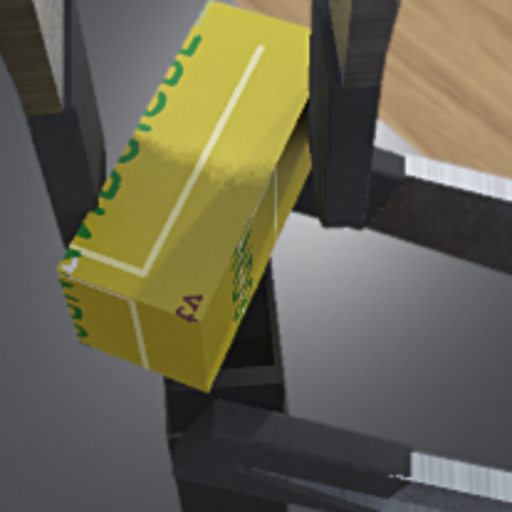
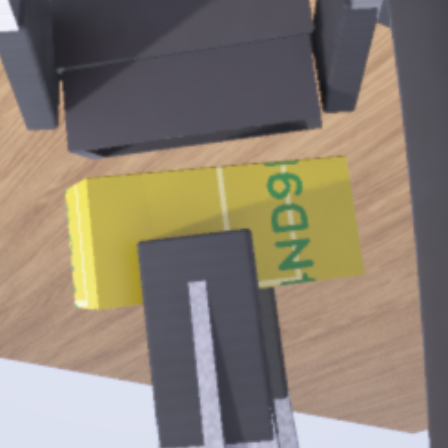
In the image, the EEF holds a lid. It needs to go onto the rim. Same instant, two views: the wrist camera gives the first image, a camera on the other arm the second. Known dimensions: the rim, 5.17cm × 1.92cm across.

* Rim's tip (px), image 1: x=213, y=248
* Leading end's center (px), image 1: x=211, y=228
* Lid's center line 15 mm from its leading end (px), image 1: x=207, y=179
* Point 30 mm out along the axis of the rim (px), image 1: x=204, y=149
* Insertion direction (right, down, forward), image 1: [0.06, 0.56, 0.83]
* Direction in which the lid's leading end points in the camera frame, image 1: [0.06, 0.56, 0.83]
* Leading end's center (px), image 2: x=203, y=172
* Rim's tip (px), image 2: x=198, y=139
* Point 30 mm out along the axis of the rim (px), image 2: x=216, y=285
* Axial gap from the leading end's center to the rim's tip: 7 mm
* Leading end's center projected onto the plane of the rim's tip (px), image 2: x=199, y=139
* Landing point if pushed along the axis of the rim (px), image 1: x=213, y=249
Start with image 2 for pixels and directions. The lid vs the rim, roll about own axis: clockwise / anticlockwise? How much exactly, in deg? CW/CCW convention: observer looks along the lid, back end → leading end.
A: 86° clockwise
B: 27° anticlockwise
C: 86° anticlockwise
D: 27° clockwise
D
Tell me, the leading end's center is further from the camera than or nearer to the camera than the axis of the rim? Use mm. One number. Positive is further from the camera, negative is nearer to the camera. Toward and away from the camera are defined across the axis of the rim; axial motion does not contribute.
0
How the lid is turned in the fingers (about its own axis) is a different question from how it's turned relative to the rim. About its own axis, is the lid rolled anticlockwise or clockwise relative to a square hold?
Clockwise
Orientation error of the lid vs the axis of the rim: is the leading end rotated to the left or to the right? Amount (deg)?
0°
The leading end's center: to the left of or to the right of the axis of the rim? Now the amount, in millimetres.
0 mm
